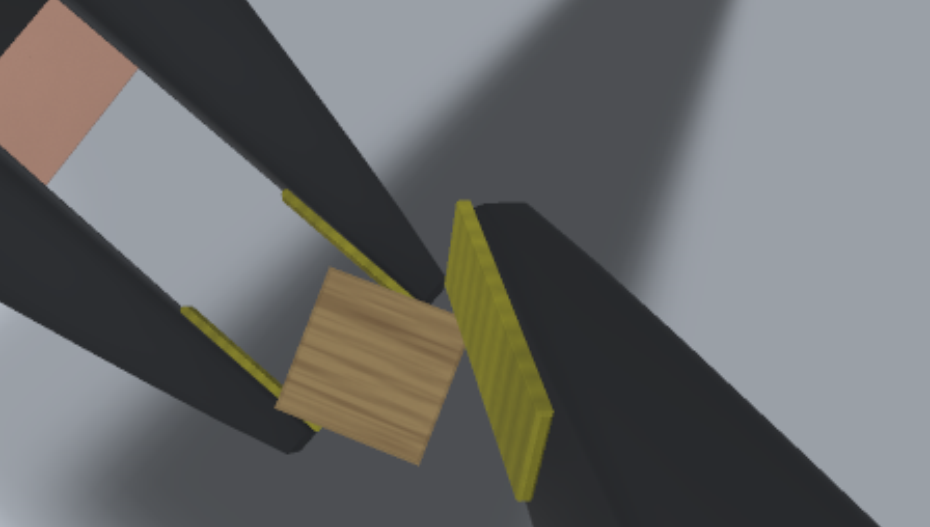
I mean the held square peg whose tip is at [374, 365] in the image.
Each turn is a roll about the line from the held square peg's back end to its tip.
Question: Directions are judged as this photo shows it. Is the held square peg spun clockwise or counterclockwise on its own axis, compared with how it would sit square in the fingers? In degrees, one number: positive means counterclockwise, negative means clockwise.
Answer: 20.0
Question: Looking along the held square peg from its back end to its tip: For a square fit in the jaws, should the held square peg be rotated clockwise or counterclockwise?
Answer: counterclockwise
